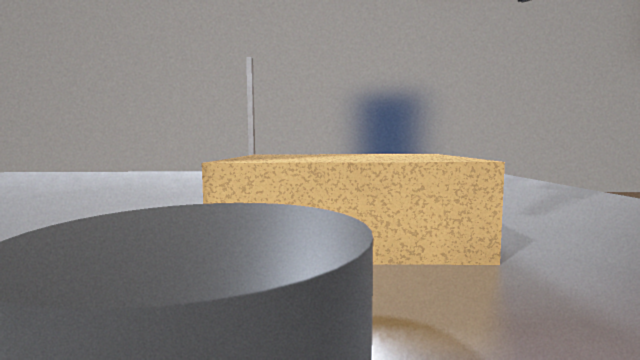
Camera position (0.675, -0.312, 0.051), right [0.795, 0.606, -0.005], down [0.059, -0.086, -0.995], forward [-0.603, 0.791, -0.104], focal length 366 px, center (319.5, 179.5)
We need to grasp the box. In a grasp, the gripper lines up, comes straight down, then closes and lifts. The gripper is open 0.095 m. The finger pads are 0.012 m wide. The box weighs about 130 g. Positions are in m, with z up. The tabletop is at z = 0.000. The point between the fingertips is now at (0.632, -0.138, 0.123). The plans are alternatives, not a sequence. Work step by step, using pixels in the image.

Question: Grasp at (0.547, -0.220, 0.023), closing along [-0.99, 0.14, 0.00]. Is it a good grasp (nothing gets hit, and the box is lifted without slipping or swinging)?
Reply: Open fingertips: (164, 196) and (282, 226)
Their height above the table: 0.023 m
Way in: clear.
The fingers overlap it by 0.019 m from their tips.
They meet a corner or a slope.
That's too steep for friction to hold.
Answer: No

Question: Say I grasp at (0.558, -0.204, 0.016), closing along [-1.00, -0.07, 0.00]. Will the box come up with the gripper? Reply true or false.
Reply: Open fingertips: (187, 211) and (353, 237)
Their height above the table: 0.016 m
Way in: clear.
The fingers overlap it by 0.027 m from their tips.
They meet a corner or a slope.
That's too steep for friction to hold.
Answer: false
